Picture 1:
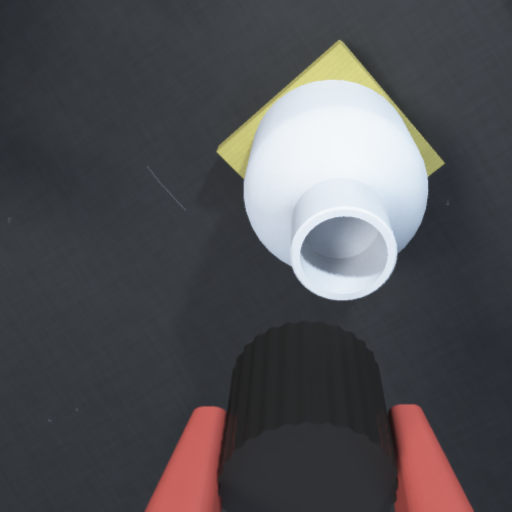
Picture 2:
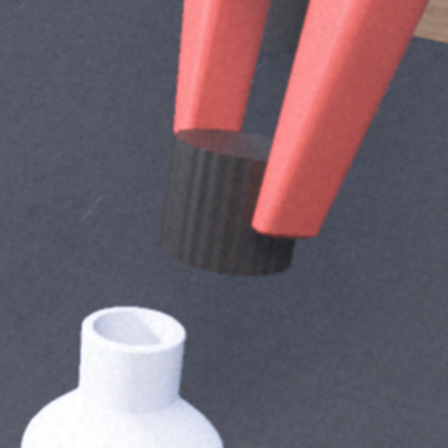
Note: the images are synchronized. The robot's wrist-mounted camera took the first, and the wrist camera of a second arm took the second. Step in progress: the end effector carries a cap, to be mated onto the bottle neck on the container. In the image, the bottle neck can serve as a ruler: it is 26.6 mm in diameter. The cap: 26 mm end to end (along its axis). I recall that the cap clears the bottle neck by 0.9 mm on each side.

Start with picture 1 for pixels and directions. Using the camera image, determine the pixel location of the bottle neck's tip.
x=343, y=256
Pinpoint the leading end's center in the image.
x=306, y=380
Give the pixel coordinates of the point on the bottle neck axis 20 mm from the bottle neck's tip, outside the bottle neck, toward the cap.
x=349, y=303
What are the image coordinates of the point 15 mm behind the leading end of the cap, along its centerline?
x=307, y=437
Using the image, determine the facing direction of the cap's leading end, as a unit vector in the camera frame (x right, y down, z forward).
[-0.02, -0.38, 0.92]
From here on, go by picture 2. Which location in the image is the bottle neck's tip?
x=134, y=327
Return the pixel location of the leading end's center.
x=224, y=252
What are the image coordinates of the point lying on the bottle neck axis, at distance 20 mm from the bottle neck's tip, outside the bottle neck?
x=140, y=253
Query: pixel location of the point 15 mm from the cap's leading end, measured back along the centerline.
x=235, y=192
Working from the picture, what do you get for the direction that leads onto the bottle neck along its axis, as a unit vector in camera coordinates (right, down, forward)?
[-0.09, 0.86, 0.50]
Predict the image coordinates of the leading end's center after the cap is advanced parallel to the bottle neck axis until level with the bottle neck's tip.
x=213, y=334
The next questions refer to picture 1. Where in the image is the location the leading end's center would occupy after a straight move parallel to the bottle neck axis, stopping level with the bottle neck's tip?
x=305, y=319
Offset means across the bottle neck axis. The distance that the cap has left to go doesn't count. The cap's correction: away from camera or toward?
Toward the camera.
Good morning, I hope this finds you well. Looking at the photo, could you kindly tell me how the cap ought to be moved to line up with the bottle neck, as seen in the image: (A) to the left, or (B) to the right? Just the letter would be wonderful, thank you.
B
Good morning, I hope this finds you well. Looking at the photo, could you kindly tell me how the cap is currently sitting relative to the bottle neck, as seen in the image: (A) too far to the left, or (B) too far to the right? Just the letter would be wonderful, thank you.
A
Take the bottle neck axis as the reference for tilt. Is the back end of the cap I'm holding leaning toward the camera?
No.
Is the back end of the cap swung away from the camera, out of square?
Yes
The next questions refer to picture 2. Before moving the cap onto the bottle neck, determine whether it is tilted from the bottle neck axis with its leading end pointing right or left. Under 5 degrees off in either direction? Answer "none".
none
